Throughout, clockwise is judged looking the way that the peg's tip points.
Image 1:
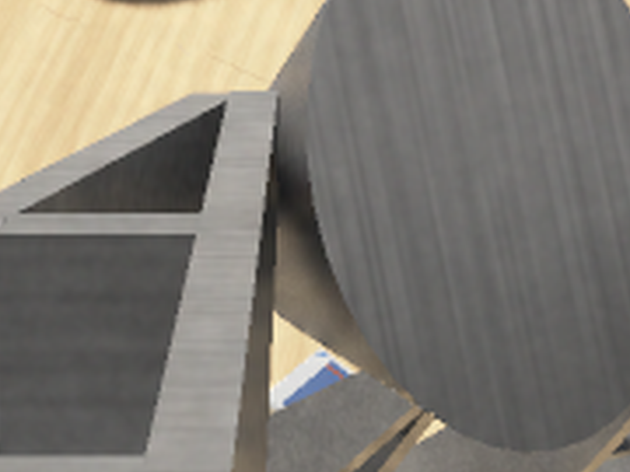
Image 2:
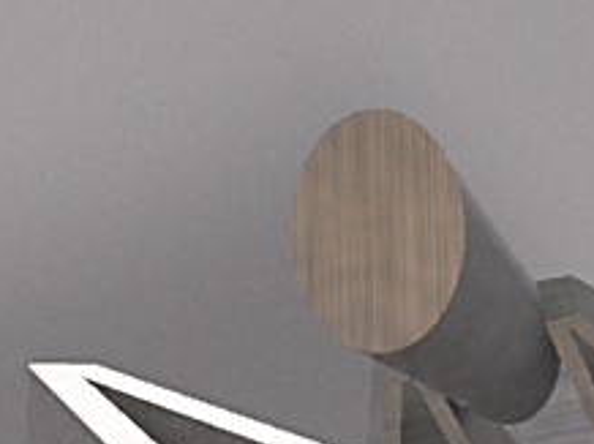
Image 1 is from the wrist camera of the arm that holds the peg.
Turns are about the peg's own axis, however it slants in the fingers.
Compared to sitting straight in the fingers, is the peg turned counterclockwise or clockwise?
Counterclockwise

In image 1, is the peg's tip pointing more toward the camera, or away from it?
Away
